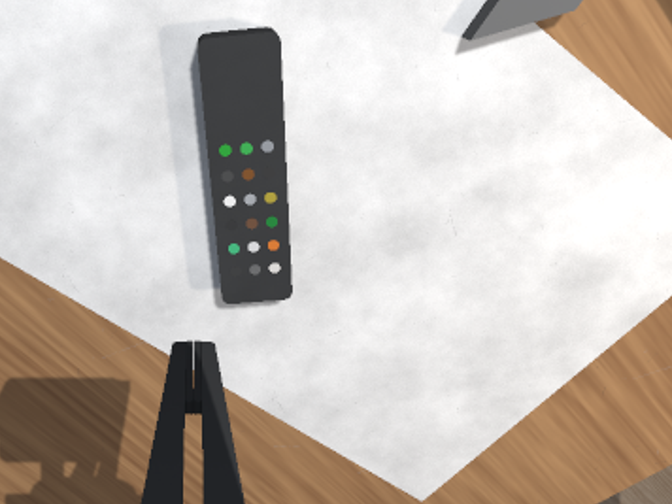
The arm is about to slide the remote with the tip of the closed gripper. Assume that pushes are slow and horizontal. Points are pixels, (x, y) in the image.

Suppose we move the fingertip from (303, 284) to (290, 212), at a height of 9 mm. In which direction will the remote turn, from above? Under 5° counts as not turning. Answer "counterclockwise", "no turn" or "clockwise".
no turn
